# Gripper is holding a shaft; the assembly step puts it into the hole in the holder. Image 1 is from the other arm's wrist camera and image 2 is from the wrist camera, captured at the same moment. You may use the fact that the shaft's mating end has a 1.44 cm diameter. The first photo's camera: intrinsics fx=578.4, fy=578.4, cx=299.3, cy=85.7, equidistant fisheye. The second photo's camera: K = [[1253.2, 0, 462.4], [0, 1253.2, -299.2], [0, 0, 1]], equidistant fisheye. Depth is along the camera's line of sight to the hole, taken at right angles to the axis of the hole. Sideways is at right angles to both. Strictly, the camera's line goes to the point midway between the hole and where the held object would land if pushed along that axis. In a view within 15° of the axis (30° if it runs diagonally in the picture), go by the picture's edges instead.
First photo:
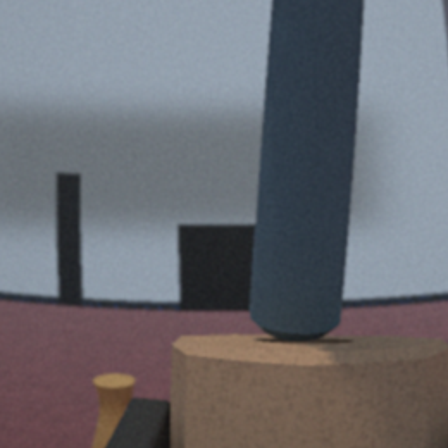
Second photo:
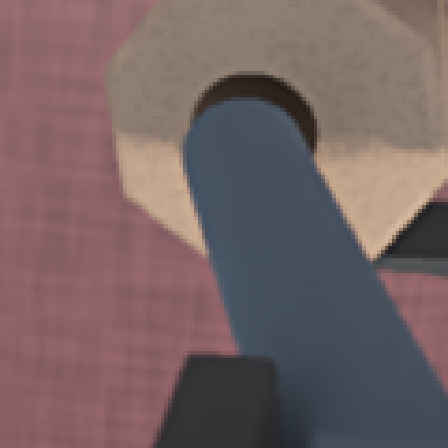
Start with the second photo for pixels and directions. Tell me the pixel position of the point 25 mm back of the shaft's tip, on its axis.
(279, 244)

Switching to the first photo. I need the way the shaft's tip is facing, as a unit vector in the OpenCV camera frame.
[-0.07, 1.00, -0.07]

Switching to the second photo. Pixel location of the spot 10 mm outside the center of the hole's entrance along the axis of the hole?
(240, 165)

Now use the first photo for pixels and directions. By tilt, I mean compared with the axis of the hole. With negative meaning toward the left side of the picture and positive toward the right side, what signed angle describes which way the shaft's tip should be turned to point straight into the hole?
+3.4°

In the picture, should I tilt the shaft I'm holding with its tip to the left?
No

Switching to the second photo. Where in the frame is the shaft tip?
(239, 148)

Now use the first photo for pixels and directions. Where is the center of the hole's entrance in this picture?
(305, 340)

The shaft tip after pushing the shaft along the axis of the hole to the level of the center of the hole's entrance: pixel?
(294, 340)

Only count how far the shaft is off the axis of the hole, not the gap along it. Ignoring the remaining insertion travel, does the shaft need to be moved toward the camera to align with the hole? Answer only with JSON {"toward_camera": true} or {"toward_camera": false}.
{"toward_camera": true}

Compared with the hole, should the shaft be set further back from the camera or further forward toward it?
Further forward

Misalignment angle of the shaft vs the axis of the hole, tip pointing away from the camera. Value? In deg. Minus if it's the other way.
17.8

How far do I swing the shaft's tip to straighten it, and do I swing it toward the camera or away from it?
17.8°, toward the camera

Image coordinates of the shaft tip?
(294, 329)

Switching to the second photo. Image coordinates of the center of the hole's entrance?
(254, 132)

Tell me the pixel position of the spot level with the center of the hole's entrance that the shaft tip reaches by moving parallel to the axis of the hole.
(242, 143)

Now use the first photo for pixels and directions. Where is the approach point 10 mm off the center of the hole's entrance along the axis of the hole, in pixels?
(306, 278)

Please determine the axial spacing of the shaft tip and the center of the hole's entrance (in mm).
1.8 mm

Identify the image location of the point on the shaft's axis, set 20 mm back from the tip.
(303, 206)
